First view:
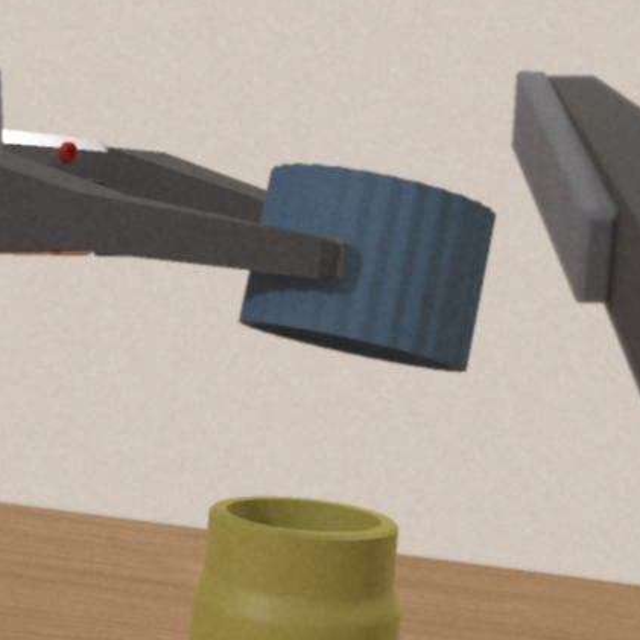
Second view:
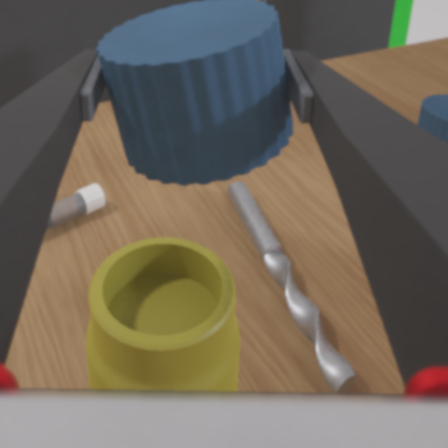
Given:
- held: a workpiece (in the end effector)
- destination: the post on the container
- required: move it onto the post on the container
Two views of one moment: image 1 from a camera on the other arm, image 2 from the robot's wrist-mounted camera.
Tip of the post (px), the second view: (162, 284)
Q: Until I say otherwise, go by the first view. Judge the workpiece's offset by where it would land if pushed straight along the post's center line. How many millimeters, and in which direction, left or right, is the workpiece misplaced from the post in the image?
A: 6.5 mm, right
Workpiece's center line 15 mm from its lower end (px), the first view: (367, 266)
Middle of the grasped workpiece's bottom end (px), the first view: (351, 346)
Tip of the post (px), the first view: (303, 514)
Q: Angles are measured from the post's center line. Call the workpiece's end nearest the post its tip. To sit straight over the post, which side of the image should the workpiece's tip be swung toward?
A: Right
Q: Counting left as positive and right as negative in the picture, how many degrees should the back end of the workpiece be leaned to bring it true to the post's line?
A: 7°
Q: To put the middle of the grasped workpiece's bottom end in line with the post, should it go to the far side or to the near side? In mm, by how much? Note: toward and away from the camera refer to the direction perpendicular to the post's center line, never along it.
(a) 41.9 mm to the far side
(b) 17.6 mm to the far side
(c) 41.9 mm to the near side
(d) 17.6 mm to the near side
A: b
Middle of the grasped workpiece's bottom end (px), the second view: (208, 135)
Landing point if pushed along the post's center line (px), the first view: (336, 536)
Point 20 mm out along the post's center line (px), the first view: (311, 410)
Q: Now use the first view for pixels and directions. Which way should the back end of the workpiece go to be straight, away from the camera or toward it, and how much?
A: Toward the camera, 9 degrees.
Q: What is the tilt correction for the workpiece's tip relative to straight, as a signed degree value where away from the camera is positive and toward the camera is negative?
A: +9°
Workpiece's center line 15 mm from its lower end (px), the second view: (197, 81)
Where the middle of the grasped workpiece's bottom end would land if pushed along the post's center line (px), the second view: (205, 244)
